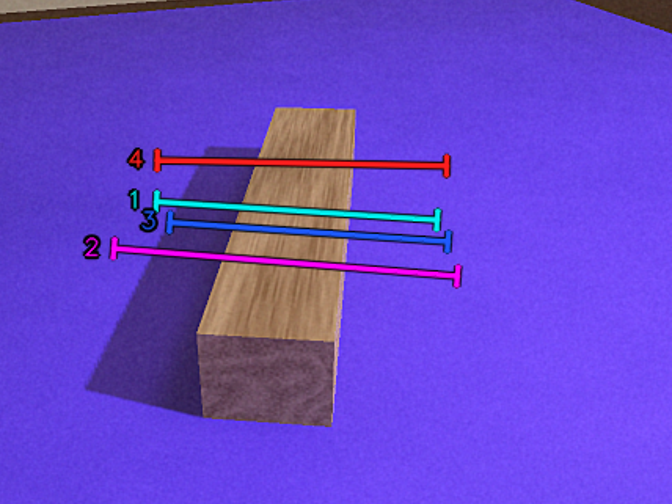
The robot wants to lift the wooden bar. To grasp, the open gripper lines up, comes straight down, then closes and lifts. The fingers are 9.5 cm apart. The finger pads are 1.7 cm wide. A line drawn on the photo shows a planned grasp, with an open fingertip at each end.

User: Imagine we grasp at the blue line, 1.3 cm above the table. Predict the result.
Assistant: It's held firmly, and lifts cleanly.
